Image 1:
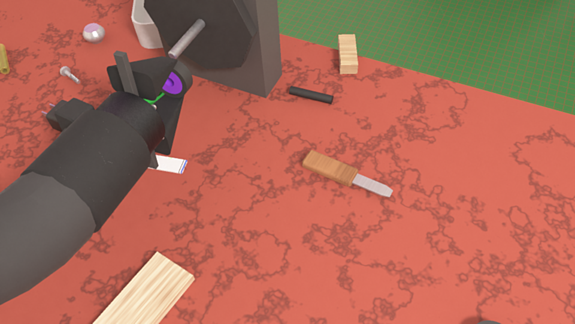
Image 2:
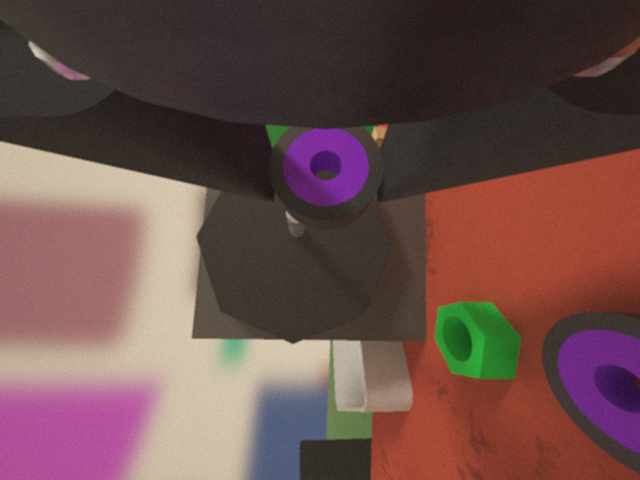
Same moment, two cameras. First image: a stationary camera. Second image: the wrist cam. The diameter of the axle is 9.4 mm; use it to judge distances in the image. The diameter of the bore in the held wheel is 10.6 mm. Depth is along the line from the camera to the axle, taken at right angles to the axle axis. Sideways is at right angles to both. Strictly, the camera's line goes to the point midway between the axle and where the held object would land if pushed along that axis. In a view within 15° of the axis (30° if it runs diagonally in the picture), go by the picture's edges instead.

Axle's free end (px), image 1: (171, 56)
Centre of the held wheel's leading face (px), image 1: (176, 74)
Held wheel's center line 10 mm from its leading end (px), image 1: (170, 79)
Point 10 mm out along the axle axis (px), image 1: (166, 62)
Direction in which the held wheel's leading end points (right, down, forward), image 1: [0.35, -0.67, 0.65]
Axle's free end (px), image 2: (297, 211)
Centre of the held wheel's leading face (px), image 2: (325, 182)
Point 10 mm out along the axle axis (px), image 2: (297, 205)
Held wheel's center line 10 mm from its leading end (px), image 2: (325, 170)
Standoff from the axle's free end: 11.0 mm
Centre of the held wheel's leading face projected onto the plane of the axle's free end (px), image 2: (322, 192)
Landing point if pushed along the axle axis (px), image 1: (182, 66)
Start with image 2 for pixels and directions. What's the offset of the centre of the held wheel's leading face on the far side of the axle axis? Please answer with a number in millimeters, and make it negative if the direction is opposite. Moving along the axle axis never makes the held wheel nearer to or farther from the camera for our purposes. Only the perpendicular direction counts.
10.7
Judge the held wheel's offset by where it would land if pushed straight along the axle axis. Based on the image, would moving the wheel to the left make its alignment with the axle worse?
No
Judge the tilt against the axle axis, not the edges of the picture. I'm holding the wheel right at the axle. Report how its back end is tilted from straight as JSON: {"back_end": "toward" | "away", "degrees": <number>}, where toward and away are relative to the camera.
{"back_end": "away", "degrees": 3}
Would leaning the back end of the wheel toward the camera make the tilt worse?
No
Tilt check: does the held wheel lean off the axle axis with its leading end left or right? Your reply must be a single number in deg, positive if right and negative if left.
8
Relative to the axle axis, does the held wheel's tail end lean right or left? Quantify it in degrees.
8 degrees left
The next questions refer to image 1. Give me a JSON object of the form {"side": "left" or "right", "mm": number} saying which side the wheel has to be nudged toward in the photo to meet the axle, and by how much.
{"side": "left", "mm": 13.7}
